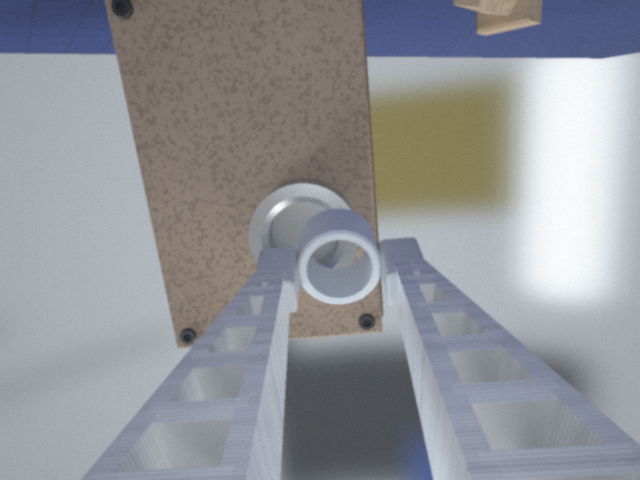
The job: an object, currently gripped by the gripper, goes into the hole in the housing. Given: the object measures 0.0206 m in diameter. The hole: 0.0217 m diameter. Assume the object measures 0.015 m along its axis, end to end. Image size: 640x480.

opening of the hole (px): (303, 238)
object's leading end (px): (336, 243)
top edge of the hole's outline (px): (303, 203)
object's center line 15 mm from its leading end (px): (339, 269)
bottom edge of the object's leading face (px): (336, 275)
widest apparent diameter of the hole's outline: 72 px
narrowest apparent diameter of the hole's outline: 69 px
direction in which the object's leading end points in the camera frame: [-0.01, -0.43, 0.90]
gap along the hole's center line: 10.5 mm
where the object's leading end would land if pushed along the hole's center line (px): (336, 233)
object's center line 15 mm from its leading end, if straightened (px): (338, 259)
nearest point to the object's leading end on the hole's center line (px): (301, 248)
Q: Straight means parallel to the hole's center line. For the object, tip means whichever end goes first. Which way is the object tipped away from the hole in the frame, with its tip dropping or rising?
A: rising
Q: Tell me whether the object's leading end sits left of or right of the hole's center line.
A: right
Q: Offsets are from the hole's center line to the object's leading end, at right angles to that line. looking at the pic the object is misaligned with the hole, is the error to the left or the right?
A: to the right
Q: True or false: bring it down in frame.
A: True
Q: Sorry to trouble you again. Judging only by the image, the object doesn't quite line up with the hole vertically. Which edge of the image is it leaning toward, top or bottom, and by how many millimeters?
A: Top, 1.6 mm
